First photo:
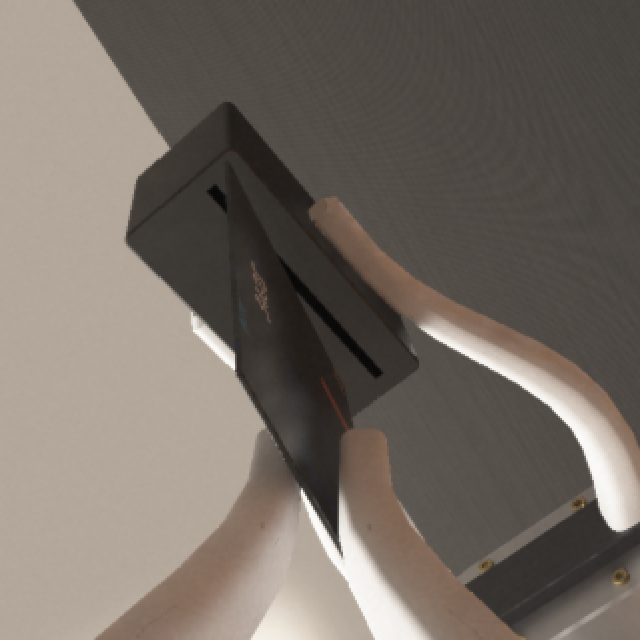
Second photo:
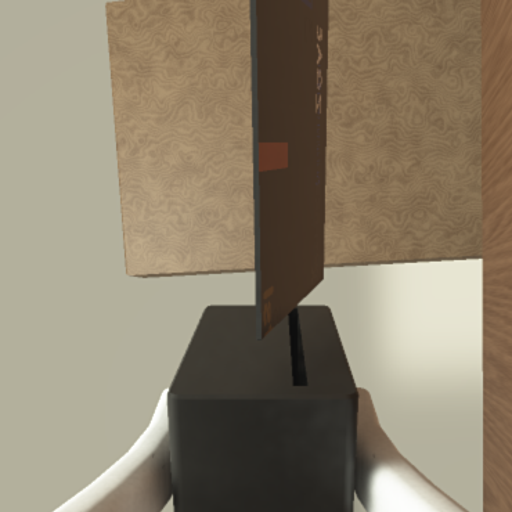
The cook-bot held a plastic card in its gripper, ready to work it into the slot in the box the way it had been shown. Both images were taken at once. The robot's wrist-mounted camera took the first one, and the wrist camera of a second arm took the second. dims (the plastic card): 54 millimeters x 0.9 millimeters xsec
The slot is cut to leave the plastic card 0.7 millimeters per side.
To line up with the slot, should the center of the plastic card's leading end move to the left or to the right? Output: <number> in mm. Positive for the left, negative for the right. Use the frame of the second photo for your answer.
0.0
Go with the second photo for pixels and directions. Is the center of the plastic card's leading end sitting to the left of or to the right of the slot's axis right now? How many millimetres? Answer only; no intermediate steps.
0.0 mm
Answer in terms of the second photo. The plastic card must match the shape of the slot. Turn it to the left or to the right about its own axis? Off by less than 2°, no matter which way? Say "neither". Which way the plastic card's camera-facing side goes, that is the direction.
Right
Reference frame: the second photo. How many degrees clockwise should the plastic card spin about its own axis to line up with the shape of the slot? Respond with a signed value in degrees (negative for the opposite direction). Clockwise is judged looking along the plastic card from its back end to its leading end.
-14
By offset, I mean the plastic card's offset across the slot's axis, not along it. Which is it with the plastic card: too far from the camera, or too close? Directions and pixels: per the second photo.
Too far from the camera, 4.8 mm.
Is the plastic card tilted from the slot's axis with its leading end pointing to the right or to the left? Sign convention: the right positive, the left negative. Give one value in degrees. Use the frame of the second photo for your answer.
0
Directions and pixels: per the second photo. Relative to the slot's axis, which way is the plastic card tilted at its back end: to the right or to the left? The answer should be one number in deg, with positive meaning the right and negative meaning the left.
0
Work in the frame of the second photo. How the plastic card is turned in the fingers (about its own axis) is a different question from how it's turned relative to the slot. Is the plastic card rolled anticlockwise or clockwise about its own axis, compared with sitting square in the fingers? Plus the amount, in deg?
Anticlockwise, 25°
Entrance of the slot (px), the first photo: (300, 288)
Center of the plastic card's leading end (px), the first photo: (288, 281)
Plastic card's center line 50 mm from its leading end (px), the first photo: (310, 403)
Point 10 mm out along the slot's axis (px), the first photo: (304, 307)
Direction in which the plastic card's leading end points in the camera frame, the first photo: [-0.12, -0.55, 0.83]
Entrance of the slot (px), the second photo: (295, 339)
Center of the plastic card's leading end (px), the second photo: (296, 305)
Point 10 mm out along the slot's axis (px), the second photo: (296, 287)
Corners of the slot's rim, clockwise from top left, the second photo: (287, 308), (297, 308), (308, 385), (292, 385)
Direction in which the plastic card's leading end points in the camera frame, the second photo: [0.01, 0.93, 0.37]
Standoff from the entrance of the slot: 5.7 mm
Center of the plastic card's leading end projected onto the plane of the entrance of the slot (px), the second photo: (295, 333)
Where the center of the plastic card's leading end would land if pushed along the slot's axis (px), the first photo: (286, 271)
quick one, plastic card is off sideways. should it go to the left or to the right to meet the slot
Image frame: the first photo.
to the right
